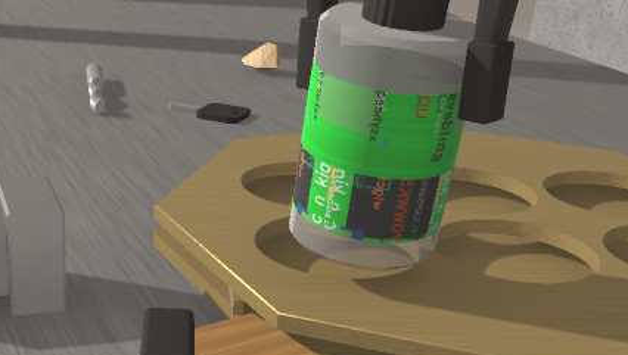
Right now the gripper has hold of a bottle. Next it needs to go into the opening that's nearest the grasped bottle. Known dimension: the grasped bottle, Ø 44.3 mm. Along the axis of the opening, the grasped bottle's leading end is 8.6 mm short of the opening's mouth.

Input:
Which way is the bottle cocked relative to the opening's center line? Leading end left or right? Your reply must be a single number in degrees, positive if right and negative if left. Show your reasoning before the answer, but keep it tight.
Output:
Leading end at (360, 238)
50 mm back along its center line: (391, 76)
If it were straight, that would be at (383, 72)
The difference has a component of 9.1 px right
At about 3.64 px/mm, that's 9.1 / 3.64 = 2.5 mm
Its top leans asin(2.5 / 50) = 3° that way, so its leading end points left
Answer: -3
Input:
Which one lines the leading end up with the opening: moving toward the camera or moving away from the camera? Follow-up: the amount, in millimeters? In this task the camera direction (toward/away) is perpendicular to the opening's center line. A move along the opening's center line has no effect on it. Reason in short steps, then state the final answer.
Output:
Leading end at (360, 238), opening at (336, 244)
Gap along the axis ≈ 8.6 mm
Pushed straight in, it lands at (357, 264)
Its miss has a component of 18.2 px toward the camera
Scale that way ≈ 1.21 px/mm
Offset = 18.2 / 1.21 = 15.0 mm
Answer: away, 15.0 mm
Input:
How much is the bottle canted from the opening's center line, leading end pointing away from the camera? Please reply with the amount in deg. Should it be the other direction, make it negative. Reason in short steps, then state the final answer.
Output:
If it were straight, the bottle would be seen about 69° from end-on
It's seen about 65° from end-on
Its top leans 69 - 65 = 4° toward the camera, so its leading end points away from the camera
Answer: 4
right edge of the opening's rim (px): (420, 253)
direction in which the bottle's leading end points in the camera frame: [-0.08, 0.84, 0.54]
